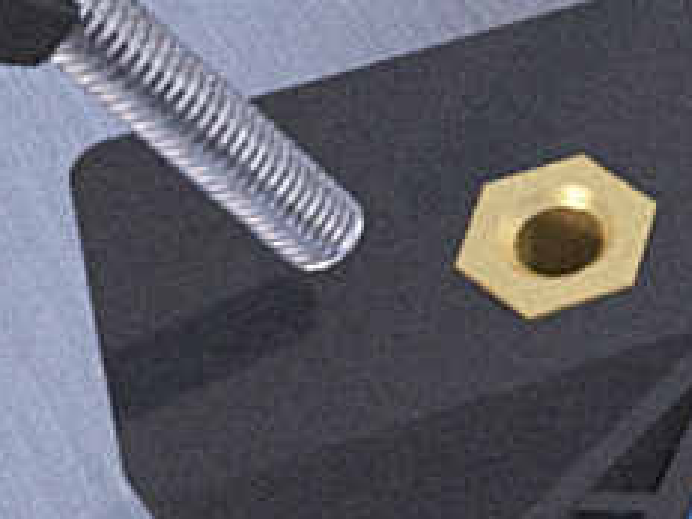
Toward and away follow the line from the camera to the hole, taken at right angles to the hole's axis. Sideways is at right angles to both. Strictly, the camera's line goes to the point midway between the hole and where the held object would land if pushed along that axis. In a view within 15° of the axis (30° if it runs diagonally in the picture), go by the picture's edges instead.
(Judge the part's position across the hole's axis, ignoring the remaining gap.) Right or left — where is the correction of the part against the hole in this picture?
Right

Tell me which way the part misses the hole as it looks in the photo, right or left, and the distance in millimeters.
Left, 28 millimeters

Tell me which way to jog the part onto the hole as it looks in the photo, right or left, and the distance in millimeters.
Right, 28 millimeters

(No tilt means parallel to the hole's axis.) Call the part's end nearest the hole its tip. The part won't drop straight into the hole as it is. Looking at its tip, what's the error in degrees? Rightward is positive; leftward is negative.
+18°

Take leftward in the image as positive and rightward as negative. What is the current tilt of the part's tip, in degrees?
-18°
